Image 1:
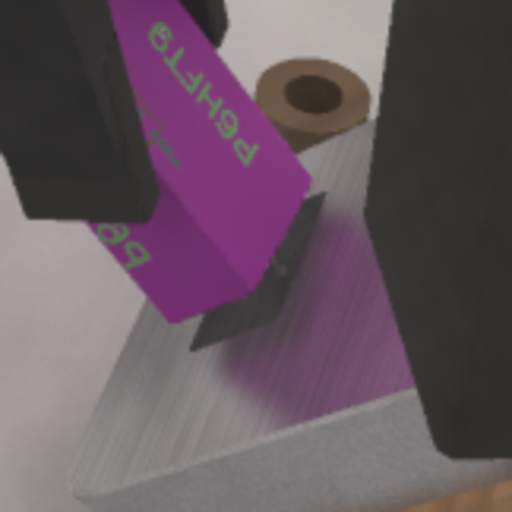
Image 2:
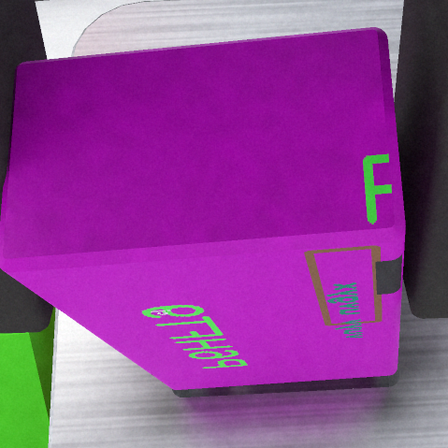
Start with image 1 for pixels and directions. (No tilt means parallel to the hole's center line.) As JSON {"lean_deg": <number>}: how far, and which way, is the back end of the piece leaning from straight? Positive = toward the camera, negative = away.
{"lean_deg": -3.6}
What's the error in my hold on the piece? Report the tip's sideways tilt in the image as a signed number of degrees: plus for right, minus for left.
-3.2°
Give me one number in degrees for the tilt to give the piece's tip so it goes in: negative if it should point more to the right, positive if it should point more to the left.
-3.2°
